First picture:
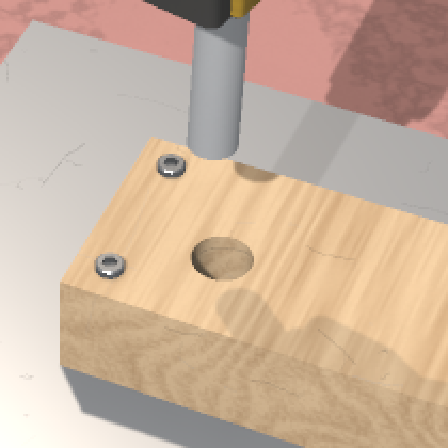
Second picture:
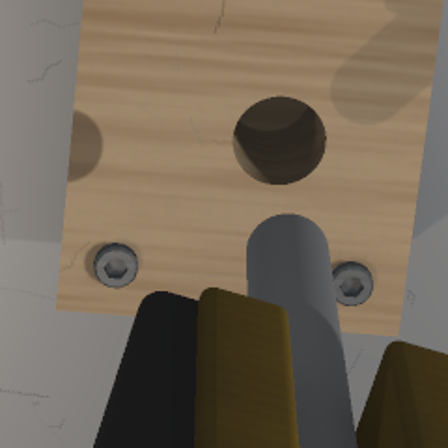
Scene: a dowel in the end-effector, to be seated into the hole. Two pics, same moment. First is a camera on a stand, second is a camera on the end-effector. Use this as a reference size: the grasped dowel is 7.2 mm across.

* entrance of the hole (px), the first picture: [222, 258]
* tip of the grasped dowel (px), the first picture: [212, 143]
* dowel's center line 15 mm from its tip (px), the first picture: [219, 60]
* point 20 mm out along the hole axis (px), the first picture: [228, 157]
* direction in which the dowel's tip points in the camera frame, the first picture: [0.01, 0.77, 0.64]
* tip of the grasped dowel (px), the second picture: [287, 252]
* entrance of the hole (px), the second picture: [279, 141]
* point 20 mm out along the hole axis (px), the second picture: [296, 219]
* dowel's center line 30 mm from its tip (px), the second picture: [302, 415]
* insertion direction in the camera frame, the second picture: [-0.04, -0.25, 0.97]
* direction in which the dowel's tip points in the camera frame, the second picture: [0.00, -0.24, 0.97]
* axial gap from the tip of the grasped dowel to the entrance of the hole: 21.2 mm
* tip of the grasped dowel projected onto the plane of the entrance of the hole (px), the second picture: [270, 165]
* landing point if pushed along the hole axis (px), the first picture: [206, 250]
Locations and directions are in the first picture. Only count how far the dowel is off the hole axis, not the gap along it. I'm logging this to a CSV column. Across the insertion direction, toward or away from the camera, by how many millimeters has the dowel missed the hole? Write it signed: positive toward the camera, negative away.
-1.4
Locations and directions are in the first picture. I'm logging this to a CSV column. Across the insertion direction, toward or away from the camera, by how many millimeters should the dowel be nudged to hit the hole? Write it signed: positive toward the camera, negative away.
1.4
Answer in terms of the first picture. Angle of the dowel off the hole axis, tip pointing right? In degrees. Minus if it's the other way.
-1
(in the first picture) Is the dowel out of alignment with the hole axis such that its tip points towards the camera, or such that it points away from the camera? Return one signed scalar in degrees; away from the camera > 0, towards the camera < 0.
-2
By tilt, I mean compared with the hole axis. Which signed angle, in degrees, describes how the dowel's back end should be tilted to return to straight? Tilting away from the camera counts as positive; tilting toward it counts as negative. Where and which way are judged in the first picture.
-2°
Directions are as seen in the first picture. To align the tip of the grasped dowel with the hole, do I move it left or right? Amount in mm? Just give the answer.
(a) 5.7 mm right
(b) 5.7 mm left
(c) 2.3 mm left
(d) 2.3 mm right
d
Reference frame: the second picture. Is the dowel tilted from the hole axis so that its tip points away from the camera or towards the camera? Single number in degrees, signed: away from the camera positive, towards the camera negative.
+1
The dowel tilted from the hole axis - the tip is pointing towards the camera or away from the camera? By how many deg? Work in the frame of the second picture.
away, 1°
